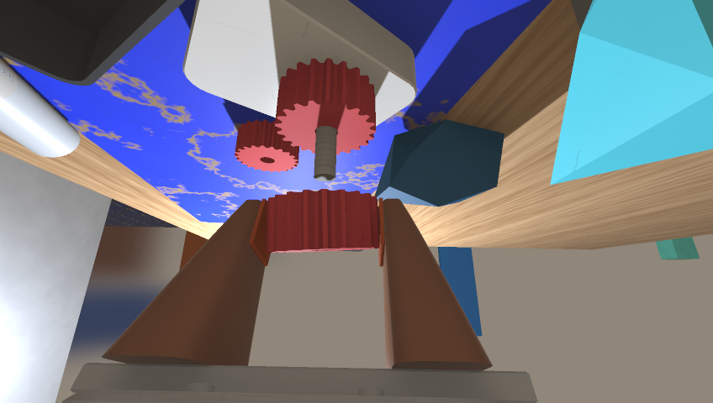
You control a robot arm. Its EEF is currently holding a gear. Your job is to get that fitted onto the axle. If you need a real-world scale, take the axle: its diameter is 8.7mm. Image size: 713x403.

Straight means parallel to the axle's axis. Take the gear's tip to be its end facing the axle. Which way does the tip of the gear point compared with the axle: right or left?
Left
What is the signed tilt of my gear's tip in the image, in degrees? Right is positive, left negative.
-3°
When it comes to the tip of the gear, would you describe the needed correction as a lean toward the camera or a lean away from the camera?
Away
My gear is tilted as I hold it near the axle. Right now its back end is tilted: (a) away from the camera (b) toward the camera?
a
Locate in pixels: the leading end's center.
(323, 201)
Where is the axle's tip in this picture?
(324, 177)
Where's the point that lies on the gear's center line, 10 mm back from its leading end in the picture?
(324, 227)
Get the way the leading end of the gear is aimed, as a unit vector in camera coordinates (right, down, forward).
[-0.04, -0.98, 0.19]
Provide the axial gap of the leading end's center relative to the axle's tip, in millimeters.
10
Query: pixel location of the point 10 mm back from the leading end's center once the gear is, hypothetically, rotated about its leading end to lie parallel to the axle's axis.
(322, 227)
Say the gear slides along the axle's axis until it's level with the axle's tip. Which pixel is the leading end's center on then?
(324, 177)
